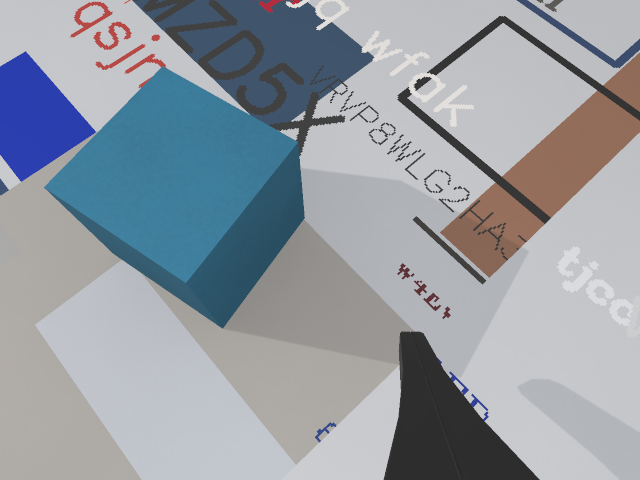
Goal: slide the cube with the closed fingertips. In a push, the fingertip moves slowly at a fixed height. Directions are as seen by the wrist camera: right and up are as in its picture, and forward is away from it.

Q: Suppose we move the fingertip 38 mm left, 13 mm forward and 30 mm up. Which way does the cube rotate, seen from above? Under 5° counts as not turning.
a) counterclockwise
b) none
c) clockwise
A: a
